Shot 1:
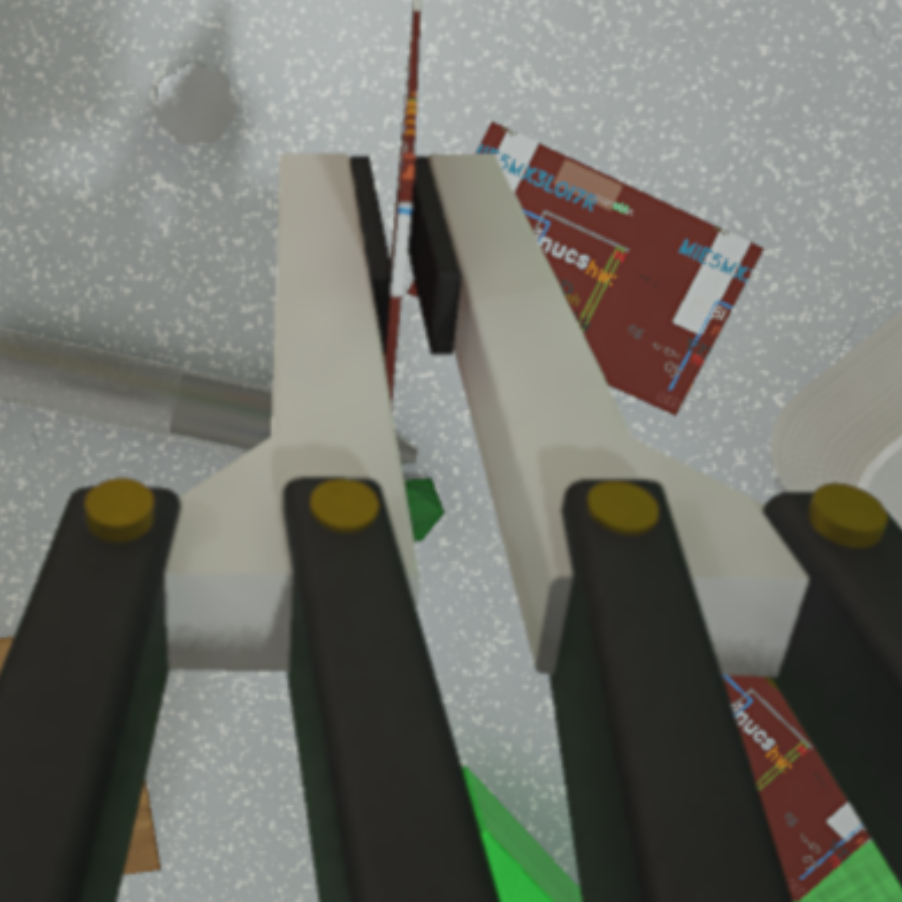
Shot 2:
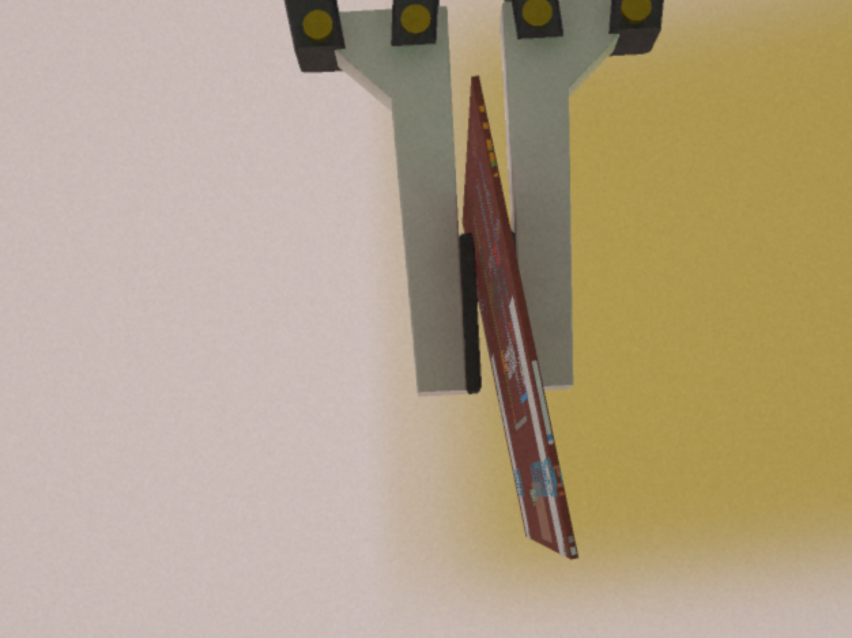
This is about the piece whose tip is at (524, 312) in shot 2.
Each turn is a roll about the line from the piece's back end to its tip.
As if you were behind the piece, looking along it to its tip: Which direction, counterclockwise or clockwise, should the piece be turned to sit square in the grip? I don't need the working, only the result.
Counterclockwise
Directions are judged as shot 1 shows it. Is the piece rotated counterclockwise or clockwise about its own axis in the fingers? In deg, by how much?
8° clockwise
